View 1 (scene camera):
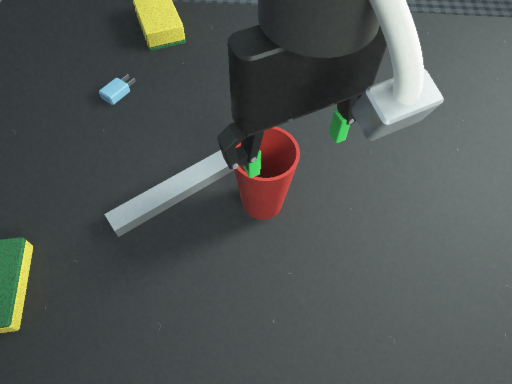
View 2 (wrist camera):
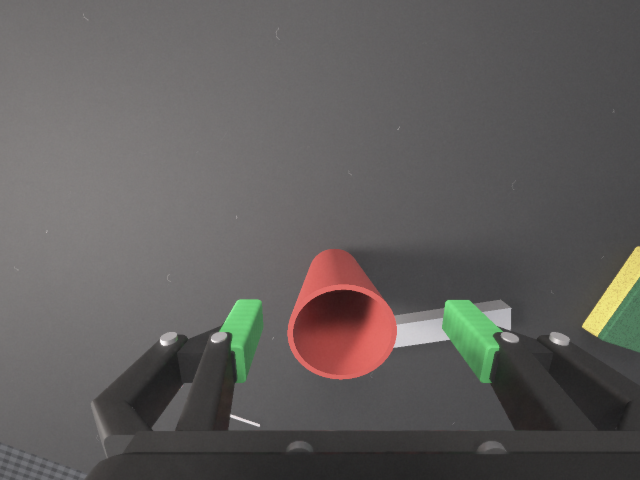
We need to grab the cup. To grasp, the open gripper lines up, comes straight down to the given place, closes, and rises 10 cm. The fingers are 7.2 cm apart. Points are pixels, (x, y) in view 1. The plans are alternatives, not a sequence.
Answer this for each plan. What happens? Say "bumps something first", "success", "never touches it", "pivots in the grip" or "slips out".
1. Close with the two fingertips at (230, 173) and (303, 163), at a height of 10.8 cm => never touches it
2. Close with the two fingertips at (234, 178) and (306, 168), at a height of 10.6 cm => never touches it
